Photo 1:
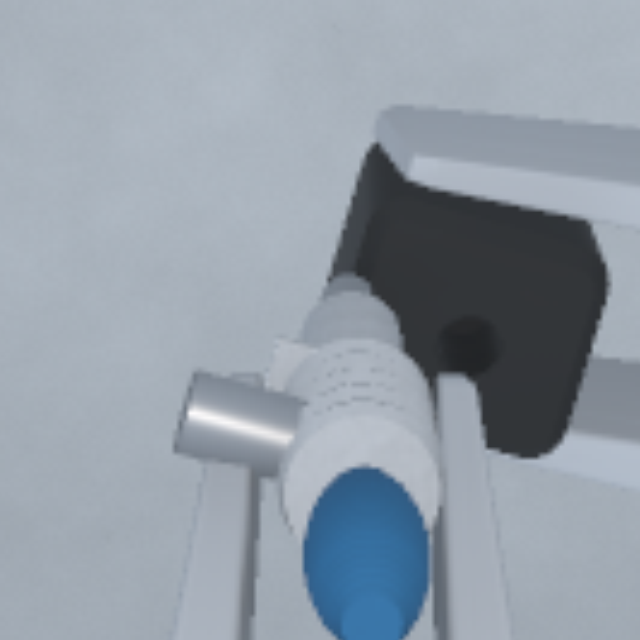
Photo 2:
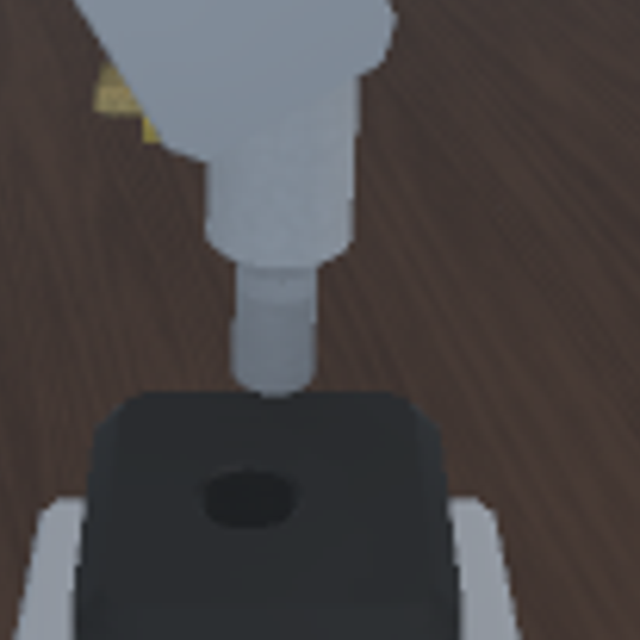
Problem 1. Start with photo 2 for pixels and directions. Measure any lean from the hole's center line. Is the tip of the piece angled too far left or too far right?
Too far left
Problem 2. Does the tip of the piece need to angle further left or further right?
Further right
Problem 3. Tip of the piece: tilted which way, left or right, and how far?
2° to the left
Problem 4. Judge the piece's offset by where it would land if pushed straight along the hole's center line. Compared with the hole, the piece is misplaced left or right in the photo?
Right
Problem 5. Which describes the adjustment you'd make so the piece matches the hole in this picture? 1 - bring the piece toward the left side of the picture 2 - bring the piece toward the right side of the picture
1
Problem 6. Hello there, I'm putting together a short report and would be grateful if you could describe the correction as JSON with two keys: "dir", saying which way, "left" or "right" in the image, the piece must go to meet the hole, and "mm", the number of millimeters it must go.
{"dir": "left", "mm": 1.1}
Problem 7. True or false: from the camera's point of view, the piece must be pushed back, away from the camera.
False
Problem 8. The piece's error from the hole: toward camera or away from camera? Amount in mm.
Away from camera, 9.4 mm.
